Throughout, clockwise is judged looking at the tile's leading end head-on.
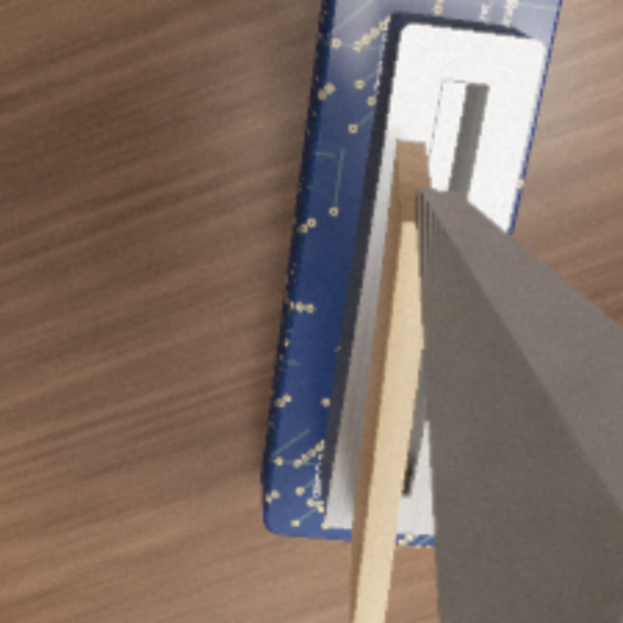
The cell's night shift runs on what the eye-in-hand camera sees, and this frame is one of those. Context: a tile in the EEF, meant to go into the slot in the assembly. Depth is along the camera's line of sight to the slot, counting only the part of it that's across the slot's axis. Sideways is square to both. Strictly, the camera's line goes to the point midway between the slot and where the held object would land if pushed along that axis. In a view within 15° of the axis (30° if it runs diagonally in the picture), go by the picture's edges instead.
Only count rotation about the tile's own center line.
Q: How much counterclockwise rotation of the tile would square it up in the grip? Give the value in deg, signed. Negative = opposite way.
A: +3
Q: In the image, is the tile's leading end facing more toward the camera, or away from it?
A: away
